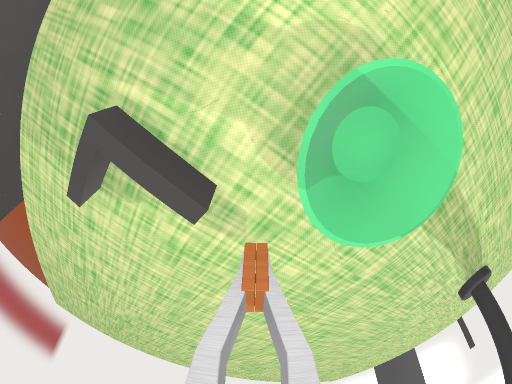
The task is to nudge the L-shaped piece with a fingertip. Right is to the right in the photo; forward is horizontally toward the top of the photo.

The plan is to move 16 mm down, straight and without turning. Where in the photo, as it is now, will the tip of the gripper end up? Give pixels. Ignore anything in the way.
(256, 240)

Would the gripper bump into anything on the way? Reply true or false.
false
